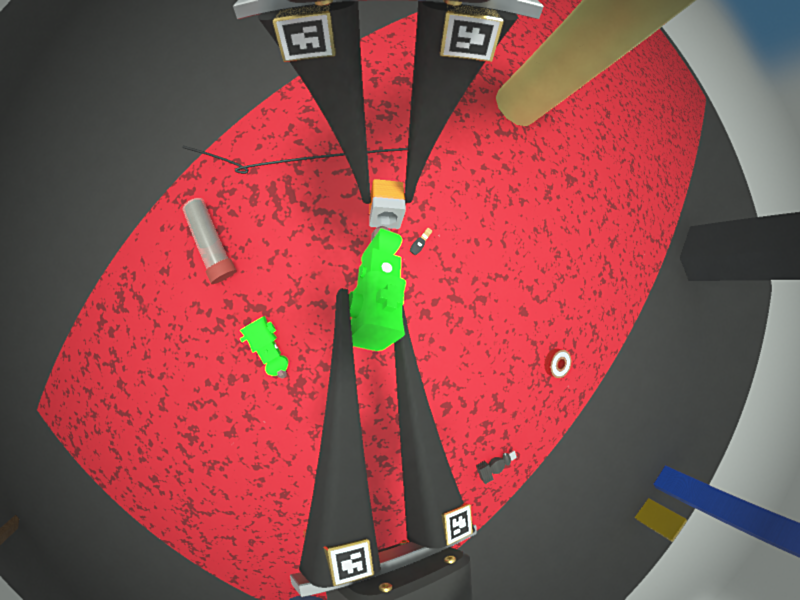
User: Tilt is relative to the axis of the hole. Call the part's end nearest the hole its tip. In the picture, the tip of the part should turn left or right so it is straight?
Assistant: left
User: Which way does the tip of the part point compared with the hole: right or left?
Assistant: Right
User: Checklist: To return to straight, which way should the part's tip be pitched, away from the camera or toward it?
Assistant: The tip should be pitched 5° toward the camera.
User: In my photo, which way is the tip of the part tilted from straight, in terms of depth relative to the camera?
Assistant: Away from the camera
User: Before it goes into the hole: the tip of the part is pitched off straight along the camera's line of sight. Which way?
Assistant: Away from the lens
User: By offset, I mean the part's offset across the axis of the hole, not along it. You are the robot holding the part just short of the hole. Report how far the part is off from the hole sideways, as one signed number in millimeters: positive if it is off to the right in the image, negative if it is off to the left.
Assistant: -3 mm
